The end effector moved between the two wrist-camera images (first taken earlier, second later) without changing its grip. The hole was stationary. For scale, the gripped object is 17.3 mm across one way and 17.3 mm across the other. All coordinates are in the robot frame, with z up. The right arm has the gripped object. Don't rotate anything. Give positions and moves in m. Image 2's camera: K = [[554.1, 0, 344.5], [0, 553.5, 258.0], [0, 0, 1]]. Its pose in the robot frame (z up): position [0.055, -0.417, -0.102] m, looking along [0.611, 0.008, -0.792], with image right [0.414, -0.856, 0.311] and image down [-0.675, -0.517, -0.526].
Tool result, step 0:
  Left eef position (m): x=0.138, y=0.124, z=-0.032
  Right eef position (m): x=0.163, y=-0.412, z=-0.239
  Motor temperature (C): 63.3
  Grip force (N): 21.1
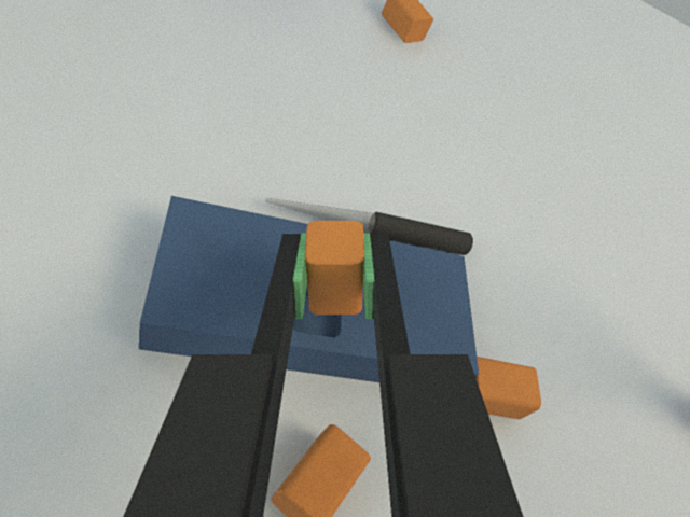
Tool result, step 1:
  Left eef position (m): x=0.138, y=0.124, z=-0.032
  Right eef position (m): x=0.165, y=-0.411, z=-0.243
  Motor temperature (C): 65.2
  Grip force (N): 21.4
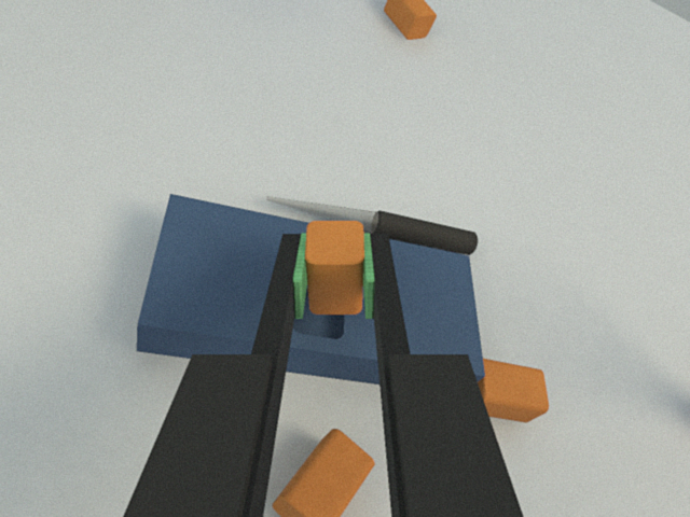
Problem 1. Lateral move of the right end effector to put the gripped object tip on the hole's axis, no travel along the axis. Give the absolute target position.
x=0.161, y=-0.409, z=-0.243
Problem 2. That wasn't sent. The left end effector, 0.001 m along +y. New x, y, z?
x=0.138, y=0.125, z=-0.032
